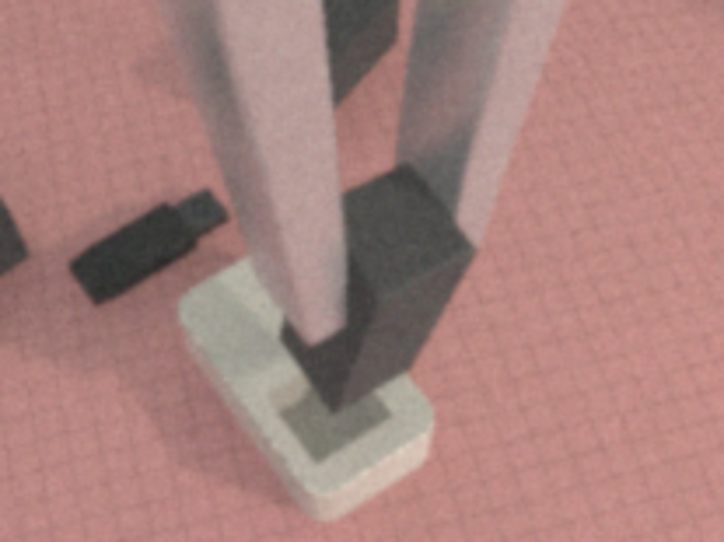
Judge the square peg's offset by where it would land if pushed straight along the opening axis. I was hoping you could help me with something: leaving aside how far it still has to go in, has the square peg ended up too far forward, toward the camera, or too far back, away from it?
back

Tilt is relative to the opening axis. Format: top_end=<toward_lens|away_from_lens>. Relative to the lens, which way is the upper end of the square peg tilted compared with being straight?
top_end=toward_lens

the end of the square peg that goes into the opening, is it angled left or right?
left

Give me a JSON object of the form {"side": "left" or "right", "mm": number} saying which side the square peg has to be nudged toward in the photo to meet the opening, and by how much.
{"side": "left", "mm": 3.8}
